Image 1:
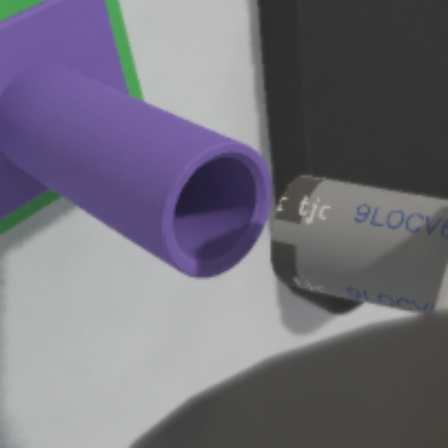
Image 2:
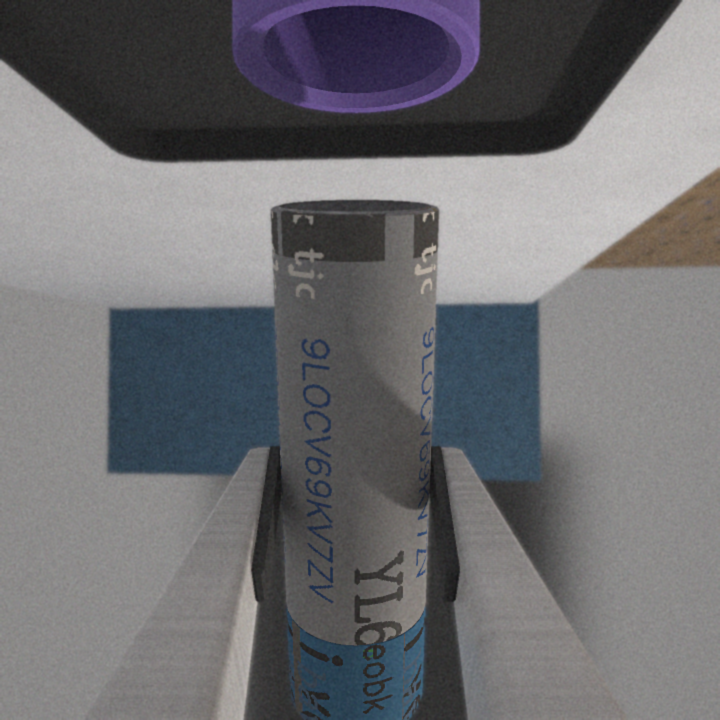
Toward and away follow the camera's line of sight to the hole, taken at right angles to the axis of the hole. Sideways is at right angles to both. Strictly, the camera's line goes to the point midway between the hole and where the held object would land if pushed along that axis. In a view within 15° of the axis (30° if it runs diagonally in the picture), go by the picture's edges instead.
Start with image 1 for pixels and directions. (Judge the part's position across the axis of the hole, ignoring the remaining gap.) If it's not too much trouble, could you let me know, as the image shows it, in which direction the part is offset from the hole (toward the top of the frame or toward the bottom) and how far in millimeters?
Toward the top of the frame, 2.7 mm
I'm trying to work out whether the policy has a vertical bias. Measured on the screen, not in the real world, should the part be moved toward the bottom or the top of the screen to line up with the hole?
Bottom
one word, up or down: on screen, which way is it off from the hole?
up
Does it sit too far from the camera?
Yes.
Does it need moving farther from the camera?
No.
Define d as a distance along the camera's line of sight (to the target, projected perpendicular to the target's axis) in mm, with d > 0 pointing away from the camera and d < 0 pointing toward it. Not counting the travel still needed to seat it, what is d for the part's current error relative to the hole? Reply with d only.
3.4
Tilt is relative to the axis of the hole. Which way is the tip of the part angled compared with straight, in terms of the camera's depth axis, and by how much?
Toward the camera, 15°
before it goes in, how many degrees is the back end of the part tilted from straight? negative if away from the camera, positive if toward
-15°
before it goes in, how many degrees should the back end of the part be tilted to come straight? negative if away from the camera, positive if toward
+15°
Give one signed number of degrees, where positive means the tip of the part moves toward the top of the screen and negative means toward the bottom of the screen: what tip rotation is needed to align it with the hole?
13
